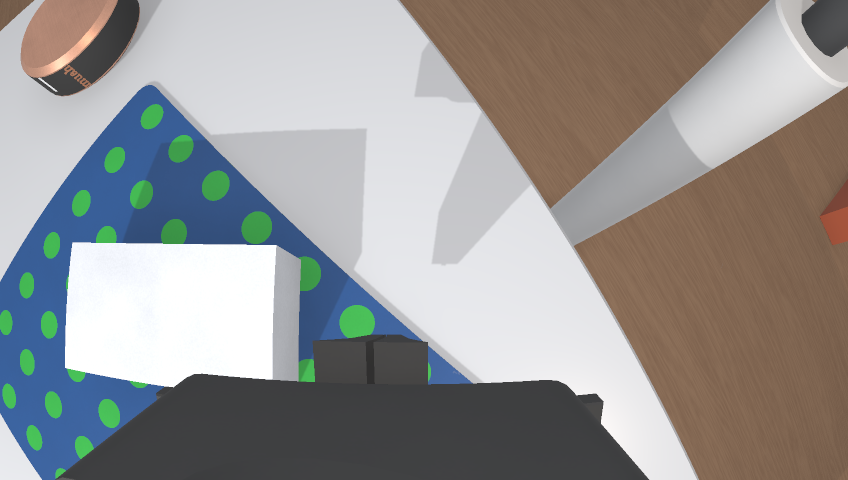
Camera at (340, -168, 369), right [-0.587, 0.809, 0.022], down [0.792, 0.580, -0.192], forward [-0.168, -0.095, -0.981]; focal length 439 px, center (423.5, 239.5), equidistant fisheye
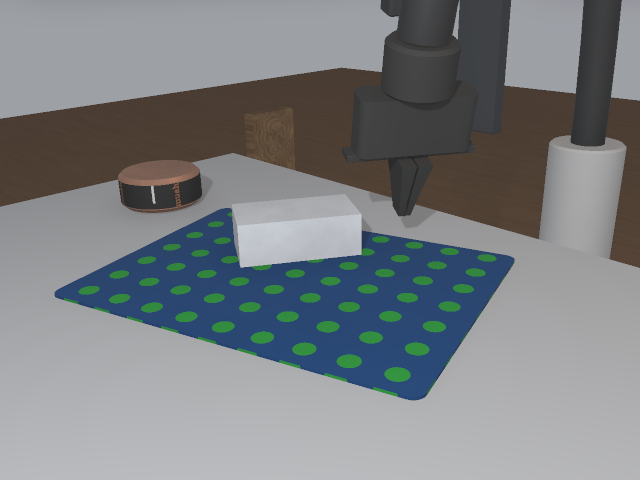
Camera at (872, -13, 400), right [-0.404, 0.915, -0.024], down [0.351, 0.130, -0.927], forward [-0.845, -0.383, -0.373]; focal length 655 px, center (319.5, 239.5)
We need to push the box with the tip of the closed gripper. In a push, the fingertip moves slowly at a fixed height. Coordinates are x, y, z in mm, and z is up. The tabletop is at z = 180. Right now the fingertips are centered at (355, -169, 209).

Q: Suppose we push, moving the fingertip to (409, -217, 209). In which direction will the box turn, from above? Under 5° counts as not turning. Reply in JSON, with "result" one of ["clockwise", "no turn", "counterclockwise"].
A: {"result": "clockwise"}

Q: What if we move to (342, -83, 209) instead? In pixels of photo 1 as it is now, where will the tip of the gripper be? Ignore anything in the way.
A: (590, 450)

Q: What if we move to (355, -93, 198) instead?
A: (542, 457)

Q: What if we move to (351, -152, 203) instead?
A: (431, 373)

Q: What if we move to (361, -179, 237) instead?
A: (343, 359)

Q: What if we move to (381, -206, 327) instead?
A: (9, 376)

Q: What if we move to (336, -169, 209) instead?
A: (416, 315)

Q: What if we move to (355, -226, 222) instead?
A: (258, 259)

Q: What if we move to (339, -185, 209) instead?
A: (378, 296)
